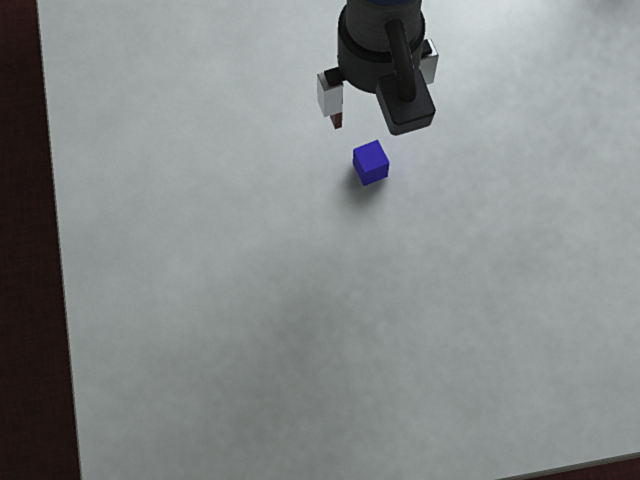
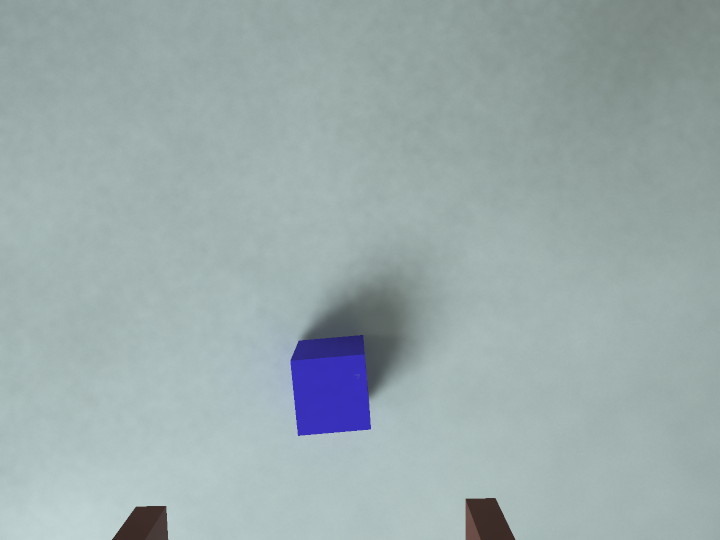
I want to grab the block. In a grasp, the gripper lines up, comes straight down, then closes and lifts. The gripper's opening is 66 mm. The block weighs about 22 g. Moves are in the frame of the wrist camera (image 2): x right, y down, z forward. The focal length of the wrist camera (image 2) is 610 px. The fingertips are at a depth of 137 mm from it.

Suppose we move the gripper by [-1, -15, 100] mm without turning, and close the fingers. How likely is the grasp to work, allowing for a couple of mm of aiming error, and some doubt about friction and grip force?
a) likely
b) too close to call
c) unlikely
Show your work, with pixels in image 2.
Open fingertips: [247, 381] and [417, 377]
Their height above the table: 15 mm
Way in: clear.
The fingers overlap it by 18 mm from their tips.
Width at the pads: 27 mm
Once gripped, the pads press on it head-on.
Weight: about 22 g
Center of mass: [332, 382], 1 mm horizontally from the middle of where it's gripped
The pads can hold that.
Answer: a
